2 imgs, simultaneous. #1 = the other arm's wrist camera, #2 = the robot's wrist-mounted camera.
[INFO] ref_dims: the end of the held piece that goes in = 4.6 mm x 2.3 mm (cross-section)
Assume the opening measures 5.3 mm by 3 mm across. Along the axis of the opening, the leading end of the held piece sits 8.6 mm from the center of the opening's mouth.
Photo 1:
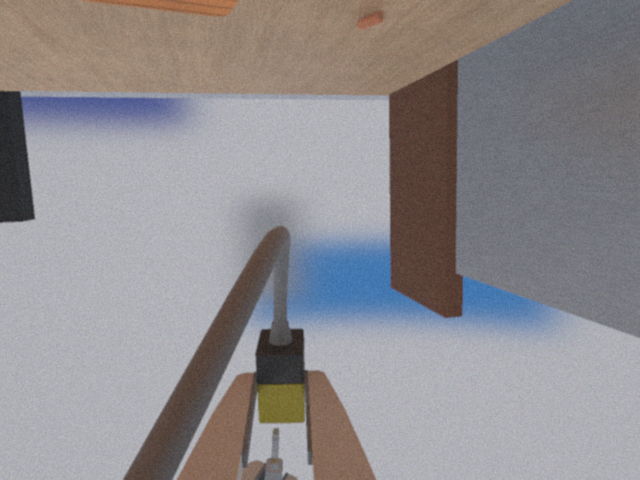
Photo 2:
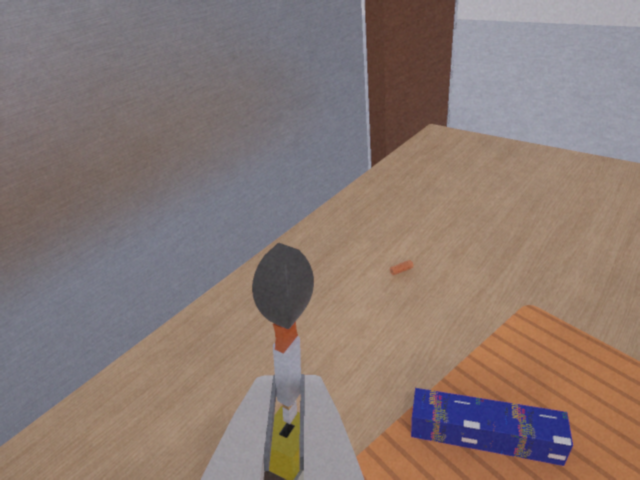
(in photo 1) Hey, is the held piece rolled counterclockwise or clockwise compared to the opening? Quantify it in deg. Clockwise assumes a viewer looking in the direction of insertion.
Clockwise, 2°
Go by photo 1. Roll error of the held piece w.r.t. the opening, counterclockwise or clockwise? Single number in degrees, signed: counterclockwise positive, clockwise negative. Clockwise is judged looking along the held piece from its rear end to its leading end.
-2
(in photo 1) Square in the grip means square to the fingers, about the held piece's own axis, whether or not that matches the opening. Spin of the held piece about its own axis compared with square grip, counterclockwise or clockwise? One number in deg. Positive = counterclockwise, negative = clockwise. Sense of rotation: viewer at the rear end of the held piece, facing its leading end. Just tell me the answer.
-31
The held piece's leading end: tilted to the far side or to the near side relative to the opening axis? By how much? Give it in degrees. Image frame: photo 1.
Far side, 4°
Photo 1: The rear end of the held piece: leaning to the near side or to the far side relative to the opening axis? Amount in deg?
Near side, 4°
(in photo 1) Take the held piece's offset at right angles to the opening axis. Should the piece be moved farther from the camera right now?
Yes
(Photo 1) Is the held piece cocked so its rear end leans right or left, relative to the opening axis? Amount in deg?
Left, 5°
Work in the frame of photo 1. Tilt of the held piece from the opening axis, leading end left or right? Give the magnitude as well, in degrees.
Right, 5°
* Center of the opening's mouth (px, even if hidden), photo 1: [283, 406]
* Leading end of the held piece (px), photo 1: [276, 431]
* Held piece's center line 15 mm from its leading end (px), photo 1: [274, 471]
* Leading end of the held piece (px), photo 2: [290, 418]
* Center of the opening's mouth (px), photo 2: [286, 430]
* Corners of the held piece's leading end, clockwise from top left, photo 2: [290, 412], [295, 415], [289, 423], [284, 421]
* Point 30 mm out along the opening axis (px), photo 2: [281, 365]
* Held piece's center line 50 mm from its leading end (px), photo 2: [284, 307]
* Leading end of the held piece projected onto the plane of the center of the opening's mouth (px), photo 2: [291, 435]
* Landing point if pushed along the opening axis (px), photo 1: [275, 408]
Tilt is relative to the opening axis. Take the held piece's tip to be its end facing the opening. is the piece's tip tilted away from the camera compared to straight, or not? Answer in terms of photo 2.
yes
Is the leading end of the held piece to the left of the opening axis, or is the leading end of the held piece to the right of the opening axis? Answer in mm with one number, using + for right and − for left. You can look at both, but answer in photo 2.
1.5
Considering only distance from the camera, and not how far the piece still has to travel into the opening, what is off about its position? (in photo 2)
It is too close to the camera
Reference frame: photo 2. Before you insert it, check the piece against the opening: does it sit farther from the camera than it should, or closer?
Closer
